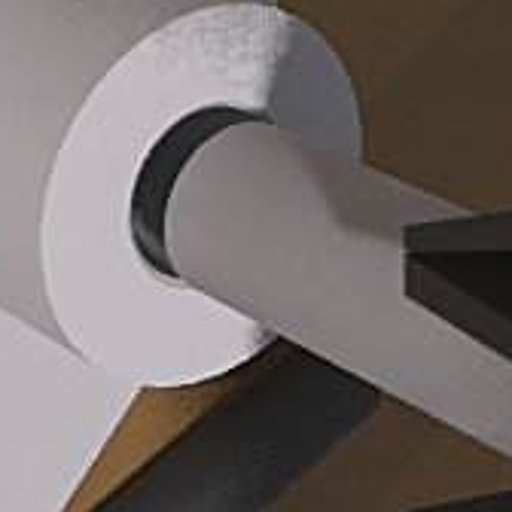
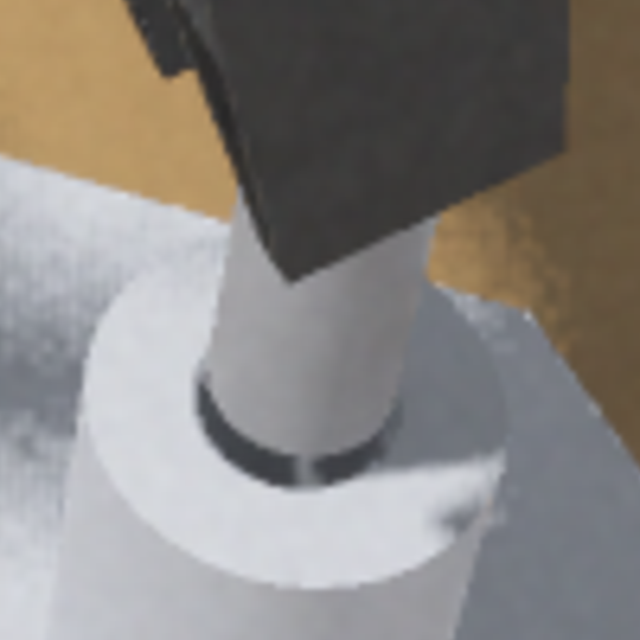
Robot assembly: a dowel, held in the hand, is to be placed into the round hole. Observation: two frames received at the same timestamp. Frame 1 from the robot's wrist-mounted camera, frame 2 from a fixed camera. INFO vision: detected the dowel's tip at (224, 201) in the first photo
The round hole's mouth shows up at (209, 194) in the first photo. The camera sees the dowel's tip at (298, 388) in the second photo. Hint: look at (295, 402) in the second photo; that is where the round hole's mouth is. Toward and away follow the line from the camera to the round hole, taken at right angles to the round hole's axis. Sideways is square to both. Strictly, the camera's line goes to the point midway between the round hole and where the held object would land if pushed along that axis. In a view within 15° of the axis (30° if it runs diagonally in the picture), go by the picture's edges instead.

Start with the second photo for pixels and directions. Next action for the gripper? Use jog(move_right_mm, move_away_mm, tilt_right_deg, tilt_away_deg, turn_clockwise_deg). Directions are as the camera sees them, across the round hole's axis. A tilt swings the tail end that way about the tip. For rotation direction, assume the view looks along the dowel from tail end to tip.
jog(0.0, 0.0, 0, 0, 0)
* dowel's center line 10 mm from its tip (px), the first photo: (314, 244)
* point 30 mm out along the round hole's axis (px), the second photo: (354, 131)
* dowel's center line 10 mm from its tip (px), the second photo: (316, 301)
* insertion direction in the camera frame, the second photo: [0.04, 0.64, 0.77]
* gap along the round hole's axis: 1.7 mm
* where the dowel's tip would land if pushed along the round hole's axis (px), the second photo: (295, 402)
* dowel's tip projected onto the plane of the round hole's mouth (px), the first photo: (209, 194)

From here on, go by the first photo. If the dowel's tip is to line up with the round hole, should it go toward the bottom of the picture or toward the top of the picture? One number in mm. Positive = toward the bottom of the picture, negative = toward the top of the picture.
0.0
